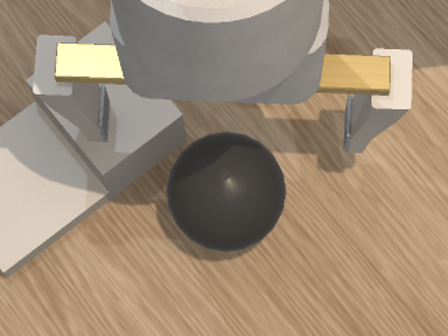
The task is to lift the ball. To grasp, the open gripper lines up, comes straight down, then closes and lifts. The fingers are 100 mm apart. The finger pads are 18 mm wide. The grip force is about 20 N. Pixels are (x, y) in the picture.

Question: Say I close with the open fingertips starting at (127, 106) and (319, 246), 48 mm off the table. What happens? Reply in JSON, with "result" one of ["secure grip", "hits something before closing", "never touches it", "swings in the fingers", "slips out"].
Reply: {"result": "slips out"}
